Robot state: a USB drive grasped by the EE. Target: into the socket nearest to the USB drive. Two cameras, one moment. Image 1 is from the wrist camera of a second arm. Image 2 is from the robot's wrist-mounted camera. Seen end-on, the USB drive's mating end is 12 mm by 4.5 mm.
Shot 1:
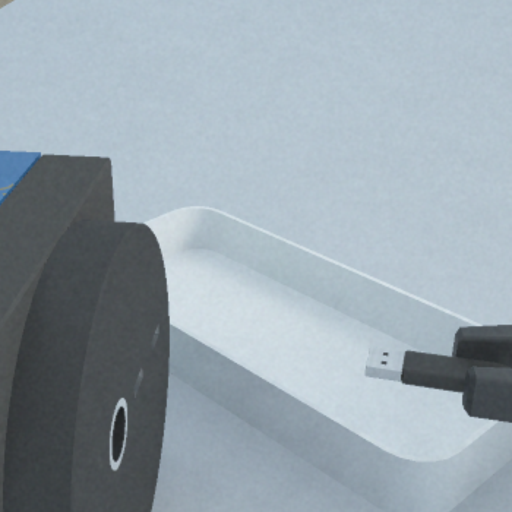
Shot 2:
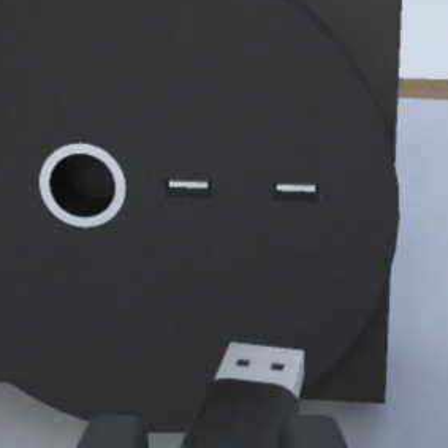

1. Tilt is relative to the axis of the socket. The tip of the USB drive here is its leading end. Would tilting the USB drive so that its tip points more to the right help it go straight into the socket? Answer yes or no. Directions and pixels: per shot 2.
no
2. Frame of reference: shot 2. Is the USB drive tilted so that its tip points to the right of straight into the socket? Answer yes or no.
yes
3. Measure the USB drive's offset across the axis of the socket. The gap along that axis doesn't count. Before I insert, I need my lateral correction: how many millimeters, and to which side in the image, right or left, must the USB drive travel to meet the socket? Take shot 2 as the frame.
2.6 mm, right
